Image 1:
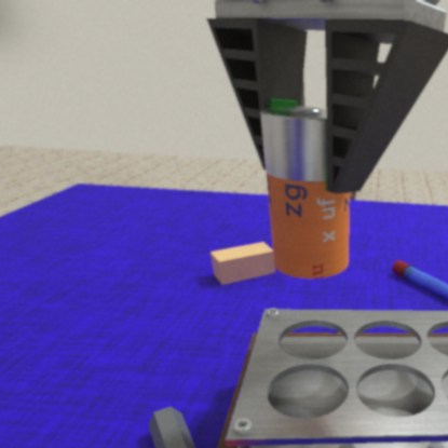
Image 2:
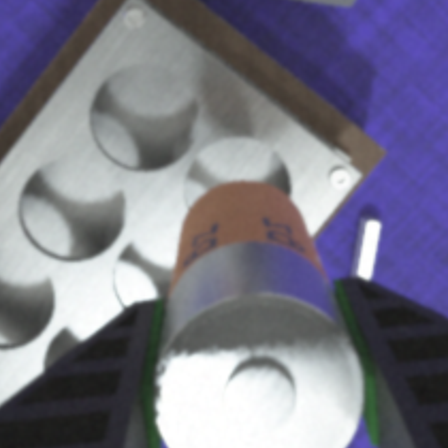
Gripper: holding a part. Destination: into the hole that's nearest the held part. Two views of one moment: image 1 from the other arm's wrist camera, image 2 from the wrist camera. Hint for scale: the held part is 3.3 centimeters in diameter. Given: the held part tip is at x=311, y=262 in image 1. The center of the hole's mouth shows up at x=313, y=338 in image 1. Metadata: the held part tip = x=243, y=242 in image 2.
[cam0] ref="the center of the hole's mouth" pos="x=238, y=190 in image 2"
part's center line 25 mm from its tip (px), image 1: x=309, y=207
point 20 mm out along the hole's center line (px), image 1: x=312, y=304
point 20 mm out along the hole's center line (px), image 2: x=240, y=211
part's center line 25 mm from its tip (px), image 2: x=248, y=288
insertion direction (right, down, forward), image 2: [-0.03, -0.10, 0.99]
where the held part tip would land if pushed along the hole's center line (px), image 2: x=238, y=192
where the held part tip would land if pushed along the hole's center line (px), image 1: x=314, y=338
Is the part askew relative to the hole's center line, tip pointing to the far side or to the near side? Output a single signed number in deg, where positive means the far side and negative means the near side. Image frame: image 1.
0
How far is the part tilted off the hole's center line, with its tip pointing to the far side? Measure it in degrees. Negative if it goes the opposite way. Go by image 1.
0
